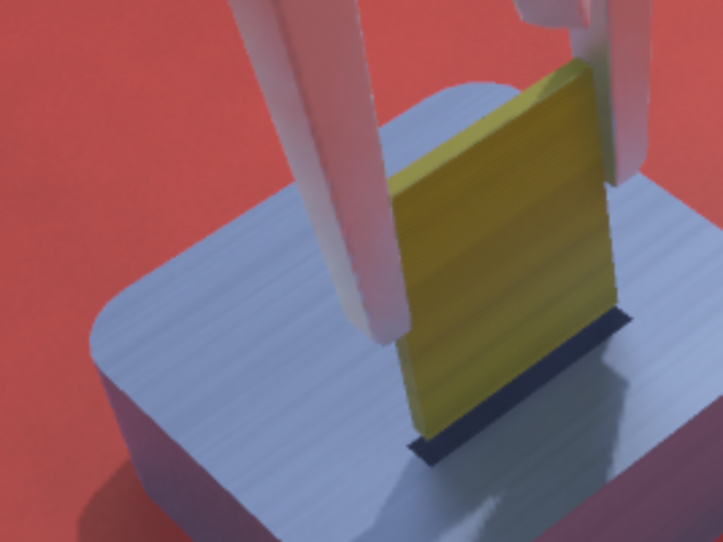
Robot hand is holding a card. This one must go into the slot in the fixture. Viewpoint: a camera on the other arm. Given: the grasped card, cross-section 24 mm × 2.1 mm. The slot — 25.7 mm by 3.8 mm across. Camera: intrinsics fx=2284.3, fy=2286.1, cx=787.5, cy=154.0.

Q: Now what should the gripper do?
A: It's lined up and straight, so push it straight in.

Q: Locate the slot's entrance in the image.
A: (522, 381)

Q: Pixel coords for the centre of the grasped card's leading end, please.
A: (518, 365)

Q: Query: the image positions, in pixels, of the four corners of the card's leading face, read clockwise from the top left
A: (414, 429), (604, 293), (618, 304), (427, 442)

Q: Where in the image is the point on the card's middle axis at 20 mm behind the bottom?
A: (495, 222)

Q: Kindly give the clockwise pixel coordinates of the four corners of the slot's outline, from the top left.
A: (406, 446), (608, 300), (633, 319), (431, 467)

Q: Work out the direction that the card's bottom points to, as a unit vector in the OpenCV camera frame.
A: [0.02, 0.71, 0.70]

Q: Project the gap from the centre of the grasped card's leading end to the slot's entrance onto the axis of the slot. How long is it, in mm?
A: 2 mm

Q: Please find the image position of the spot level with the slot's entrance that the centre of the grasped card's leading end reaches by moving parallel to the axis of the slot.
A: (521, 382)

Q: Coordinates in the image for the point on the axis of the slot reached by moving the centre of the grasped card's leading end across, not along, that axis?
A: (519, 364)

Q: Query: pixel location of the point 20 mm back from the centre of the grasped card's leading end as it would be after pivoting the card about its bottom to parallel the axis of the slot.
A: (490, 219)
